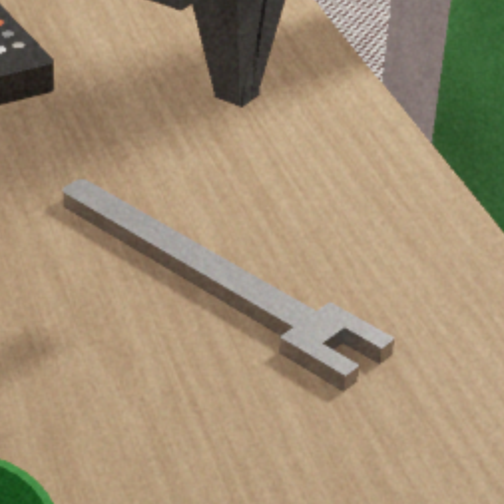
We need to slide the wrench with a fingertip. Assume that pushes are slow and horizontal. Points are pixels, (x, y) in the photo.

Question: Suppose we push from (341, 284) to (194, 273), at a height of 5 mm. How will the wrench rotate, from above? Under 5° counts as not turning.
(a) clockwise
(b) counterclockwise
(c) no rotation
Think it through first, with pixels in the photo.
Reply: In the photo, it goes mostly left.
The center of mass is at (222, 279).
The push's line passes through the center of mass.
Pushing left, through the center of mass, slides it with almost no turn.
Answer: c
